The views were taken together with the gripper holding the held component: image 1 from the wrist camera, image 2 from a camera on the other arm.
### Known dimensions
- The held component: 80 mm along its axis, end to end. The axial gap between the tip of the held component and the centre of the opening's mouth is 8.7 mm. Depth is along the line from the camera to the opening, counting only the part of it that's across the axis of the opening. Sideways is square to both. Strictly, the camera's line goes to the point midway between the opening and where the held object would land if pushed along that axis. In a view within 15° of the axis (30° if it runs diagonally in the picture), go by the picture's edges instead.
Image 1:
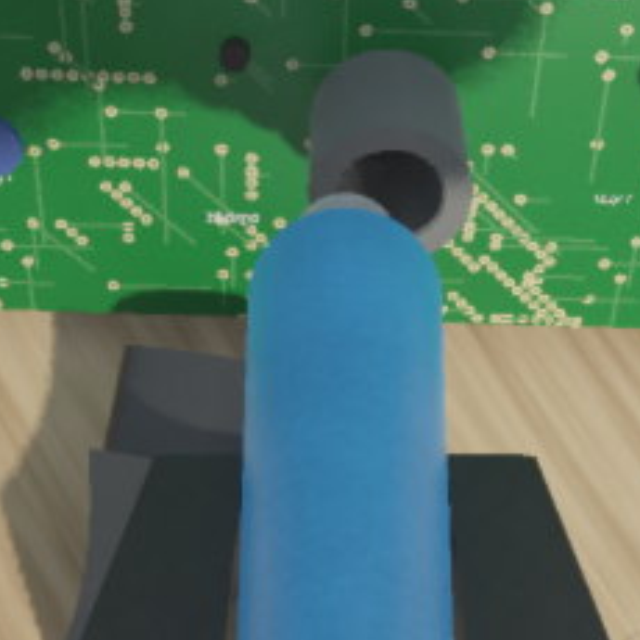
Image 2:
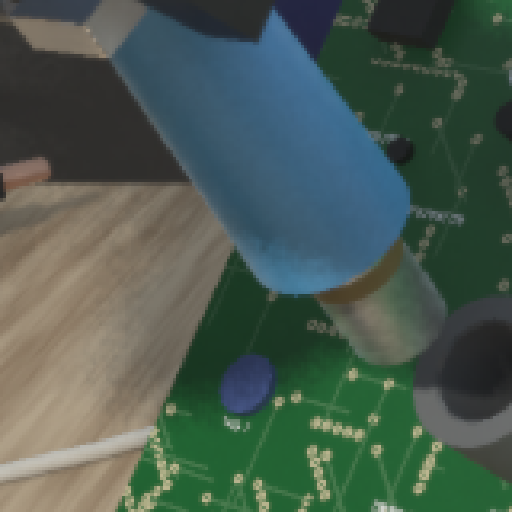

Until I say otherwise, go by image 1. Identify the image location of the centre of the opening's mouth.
[390, 196]
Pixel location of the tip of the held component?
[345, 241]
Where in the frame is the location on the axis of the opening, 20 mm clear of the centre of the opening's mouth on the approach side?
[396, 317]
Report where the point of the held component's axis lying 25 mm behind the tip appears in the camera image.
[345, 343]
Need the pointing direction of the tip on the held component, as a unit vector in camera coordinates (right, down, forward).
[0.00, -0.30, 0.95]
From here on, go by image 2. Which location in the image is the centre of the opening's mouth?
[481, 370]
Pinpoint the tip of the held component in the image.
[401, 328]
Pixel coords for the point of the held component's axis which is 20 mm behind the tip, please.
[306, 195]
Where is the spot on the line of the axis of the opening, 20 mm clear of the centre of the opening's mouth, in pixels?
[370, 294]
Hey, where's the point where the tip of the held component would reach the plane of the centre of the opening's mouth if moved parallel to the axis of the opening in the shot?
[448, 359]
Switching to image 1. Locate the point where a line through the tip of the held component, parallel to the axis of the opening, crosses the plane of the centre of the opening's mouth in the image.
[344, 193]
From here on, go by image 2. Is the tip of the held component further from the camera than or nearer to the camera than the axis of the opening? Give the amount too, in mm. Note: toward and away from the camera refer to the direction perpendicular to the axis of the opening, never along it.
Further, 4.7 mm
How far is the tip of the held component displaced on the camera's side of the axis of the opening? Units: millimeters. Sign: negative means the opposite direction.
-4.7
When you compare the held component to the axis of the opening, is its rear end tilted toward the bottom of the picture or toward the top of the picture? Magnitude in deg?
Up, 16°
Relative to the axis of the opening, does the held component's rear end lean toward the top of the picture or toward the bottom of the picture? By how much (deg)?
Up, 16°
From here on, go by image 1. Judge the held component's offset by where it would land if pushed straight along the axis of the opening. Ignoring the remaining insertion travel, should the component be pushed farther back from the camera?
Yes.
